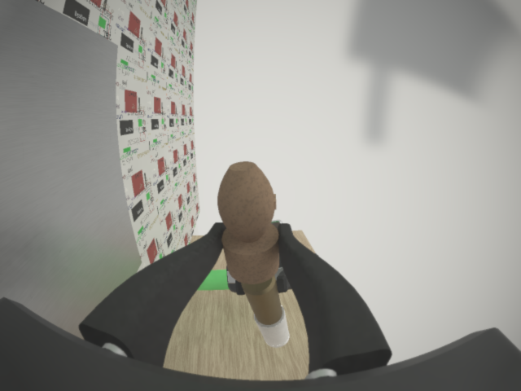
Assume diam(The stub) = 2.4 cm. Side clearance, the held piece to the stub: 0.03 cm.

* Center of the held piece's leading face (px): (253, 264)
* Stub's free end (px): (257, 279)
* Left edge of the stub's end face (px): (243, 283)
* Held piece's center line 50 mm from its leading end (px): (244, 188)
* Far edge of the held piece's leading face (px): (248, 248)
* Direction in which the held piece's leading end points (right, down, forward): [0.06, 0.88, 0.47]
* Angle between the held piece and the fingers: 73.7°
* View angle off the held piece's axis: 44.4°
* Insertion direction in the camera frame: [0.16, 0.81, 0.56]
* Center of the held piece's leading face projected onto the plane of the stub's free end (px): (259, 285)
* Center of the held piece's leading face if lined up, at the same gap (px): (251, 258)
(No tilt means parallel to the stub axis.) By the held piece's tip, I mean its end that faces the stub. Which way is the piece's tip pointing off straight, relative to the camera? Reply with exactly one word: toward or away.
toward
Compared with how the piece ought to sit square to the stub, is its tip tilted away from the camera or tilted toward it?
Toward it
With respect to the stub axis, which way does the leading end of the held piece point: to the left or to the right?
Left
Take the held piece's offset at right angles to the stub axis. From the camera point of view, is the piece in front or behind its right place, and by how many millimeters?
In front, 6 mm
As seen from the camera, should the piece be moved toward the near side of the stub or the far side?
far
